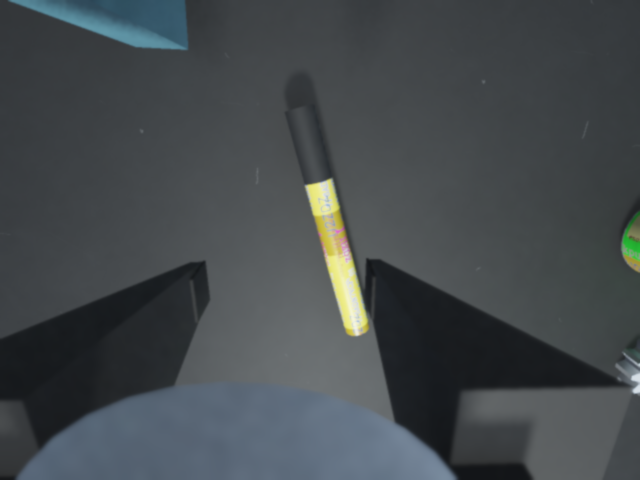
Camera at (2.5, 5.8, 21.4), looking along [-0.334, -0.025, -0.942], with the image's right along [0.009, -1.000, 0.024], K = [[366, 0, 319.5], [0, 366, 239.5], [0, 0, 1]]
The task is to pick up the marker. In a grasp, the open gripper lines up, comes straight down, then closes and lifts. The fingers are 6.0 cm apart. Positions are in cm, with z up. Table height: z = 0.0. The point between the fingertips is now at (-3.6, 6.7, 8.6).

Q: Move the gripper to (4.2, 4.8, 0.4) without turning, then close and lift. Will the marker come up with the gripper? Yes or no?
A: No

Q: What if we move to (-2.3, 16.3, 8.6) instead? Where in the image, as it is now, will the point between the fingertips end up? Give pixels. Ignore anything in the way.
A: (23, 249)

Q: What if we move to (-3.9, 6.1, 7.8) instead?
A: (303, 277)

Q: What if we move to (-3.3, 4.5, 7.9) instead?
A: (343, 264)

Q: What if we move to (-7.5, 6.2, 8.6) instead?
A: (301, 363)

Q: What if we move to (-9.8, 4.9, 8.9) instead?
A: (333, 412)

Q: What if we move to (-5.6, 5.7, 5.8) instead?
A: (313, 291)

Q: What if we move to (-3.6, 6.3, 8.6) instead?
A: (299, 279)
